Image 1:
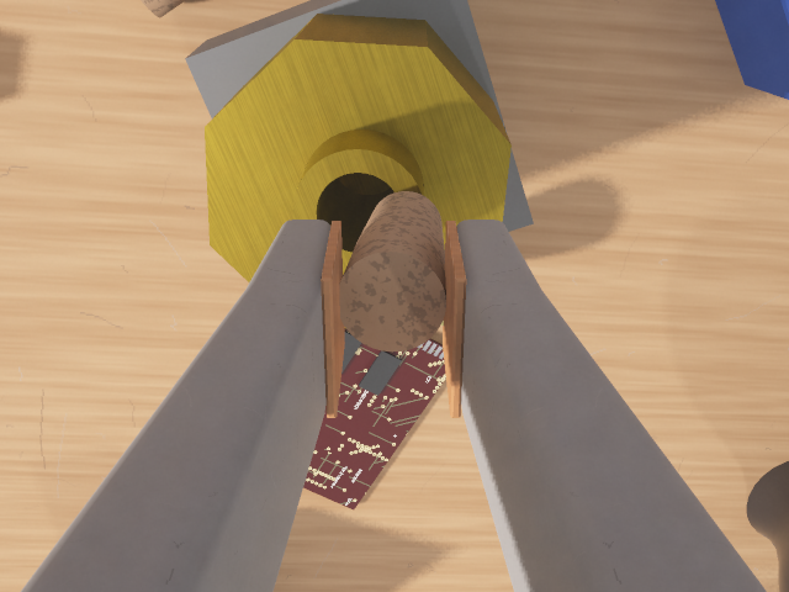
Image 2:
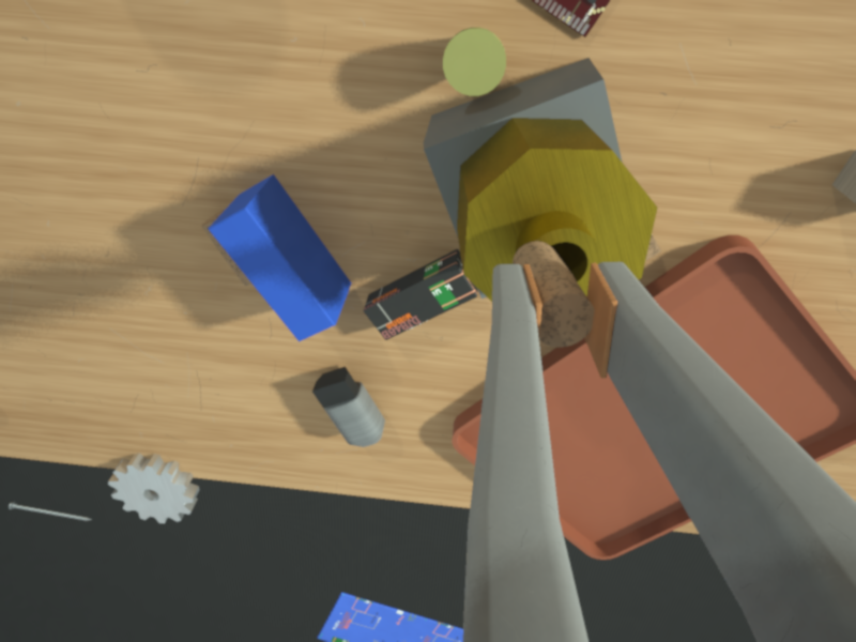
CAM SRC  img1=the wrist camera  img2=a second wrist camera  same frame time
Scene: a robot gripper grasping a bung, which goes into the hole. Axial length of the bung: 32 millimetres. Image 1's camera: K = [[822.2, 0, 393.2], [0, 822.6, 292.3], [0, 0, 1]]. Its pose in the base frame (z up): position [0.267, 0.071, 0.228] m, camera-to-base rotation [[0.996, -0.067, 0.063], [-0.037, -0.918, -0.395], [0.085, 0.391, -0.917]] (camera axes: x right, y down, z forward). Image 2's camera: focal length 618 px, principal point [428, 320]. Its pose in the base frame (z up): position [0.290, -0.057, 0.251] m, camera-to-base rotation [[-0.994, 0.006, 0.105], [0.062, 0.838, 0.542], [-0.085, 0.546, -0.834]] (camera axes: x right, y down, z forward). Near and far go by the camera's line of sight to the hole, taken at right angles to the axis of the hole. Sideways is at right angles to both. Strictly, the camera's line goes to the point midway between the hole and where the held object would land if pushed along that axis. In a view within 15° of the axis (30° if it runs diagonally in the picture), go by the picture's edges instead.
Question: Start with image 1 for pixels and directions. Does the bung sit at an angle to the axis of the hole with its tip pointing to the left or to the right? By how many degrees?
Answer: 3° right

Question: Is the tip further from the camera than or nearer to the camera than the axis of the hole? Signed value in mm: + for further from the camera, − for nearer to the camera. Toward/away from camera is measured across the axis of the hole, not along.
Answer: 1.1

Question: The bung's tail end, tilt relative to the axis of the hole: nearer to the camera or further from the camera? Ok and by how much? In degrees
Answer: 1° nearer
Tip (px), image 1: [406, 225]
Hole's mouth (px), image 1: [358, 213]
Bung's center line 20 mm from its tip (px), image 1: [397, 269]
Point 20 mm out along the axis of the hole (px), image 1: [350, 258]
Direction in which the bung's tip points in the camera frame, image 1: [0.08, -0.41, 0.91]
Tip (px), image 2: [534, 261]
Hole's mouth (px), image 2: [562, 265]
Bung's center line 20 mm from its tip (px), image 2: [551, 296]
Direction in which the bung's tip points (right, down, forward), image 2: [-0.08, -0.53, 0.85]
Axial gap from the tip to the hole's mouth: 0.5 mm
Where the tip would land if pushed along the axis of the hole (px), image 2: [533, 260]
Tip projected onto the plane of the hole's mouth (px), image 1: [406, 224]
